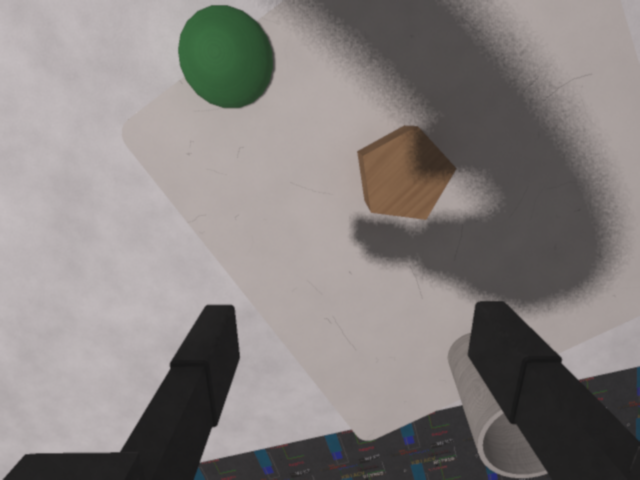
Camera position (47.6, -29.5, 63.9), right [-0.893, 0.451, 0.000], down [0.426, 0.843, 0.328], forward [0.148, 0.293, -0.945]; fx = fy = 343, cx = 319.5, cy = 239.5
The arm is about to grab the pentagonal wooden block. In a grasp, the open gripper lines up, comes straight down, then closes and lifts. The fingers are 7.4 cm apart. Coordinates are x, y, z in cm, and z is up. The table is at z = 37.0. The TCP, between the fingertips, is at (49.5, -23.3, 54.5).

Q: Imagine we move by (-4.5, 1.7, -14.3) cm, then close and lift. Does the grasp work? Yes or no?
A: Yes
